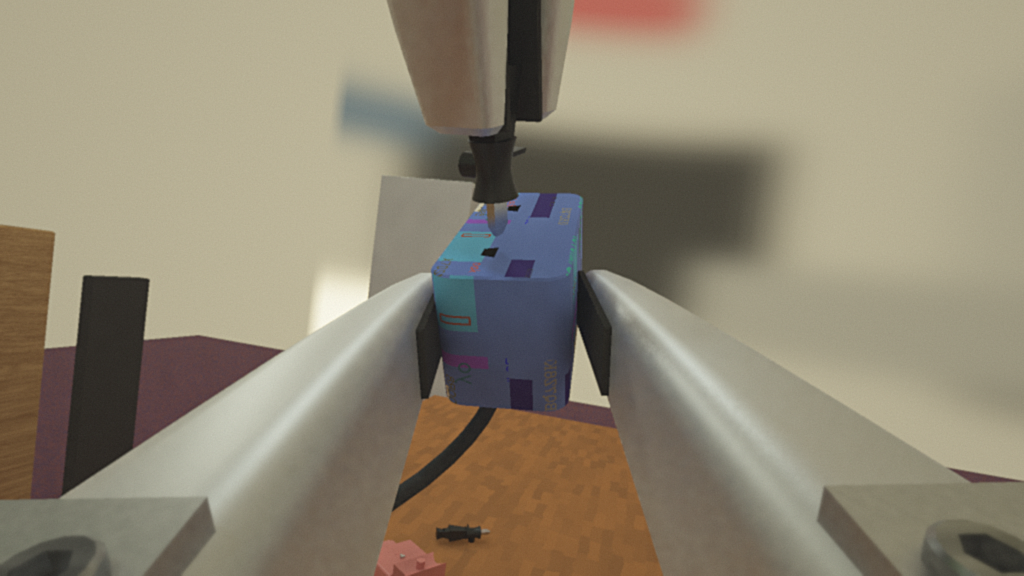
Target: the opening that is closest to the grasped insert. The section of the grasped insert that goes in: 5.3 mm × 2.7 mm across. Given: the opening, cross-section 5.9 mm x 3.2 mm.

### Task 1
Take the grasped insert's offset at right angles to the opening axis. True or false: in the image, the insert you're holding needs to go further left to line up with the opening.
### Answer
True
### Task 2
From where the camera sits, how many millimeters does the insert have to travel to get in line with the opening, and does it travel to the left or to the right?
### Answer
2.1 mm, to the left
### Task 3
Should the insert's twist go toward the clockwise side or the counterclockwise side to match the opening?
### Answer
counterclockwise
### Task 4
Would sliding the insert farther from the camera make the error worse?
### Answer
Yes
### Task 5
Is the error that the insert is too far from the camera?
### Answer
Yes
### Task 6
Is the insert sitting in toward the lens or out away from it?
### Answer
out
